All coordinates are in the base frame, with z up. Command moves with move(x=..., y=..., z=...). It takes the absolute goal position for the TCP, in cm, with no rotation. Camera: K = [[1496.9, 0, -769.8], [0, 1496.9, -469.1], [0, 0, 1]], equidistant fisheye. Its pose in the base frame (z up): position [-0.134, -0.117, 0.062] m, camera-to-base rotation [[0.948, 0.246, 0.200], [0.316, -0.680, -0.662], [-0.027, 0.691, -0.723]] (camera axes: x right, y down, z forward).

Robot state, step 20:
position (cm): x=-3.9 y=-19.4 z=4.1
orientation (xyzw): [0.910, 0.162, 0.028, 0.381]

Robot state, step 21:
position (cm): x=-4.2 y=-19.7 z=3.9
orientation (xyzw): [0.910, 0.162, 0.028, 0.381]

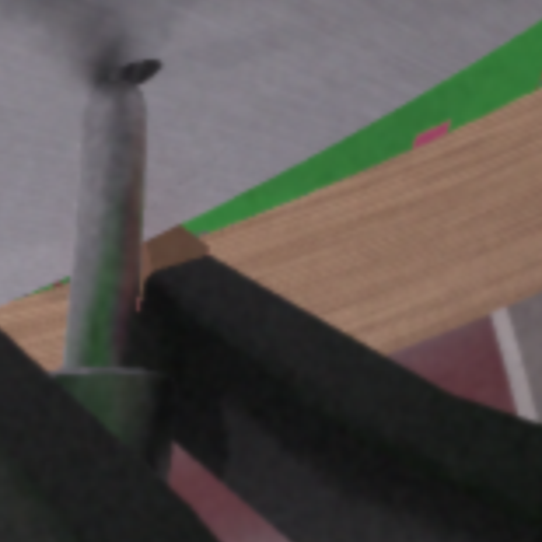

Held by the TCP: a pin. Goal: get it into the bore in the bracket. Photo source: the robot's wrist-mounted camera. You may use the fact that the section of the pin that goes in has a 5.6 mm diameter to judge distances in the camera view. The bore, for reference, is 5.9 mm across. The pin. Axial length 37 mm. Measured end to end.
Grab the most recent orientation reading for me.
[0.910, 0.162, 0.028, 0.381]
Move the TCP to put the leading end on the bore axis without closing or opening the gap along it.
move(x=-4.1, y=-19.7, z=3.9)
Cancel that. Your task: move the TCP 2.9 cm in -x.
move(x=-7.1, y=-19.7, z=3.9)
